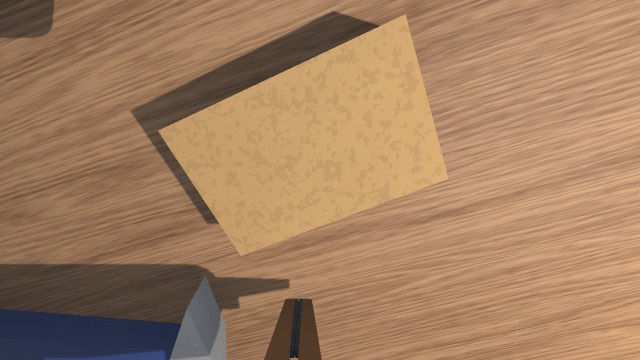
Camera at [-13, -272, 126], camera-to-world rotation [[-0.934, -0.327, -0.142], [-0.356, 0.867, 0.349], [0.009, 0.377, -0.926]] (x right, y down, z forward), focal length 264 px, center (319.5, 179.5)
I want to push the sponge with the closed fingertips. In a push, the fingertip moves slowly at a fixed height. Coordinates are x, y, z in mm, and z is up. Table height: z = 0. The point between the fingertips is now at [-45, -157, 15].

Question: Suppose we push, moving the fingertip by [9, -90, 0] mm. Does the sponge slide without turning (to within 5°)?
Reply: No

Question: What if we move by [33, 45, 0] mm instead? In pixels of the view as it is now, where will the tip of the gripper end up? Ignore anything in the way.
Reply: [221, 340]

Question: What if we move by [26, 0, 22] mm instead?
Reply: [243, 324]

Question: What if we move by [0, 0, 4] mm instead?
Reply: [298, 307]
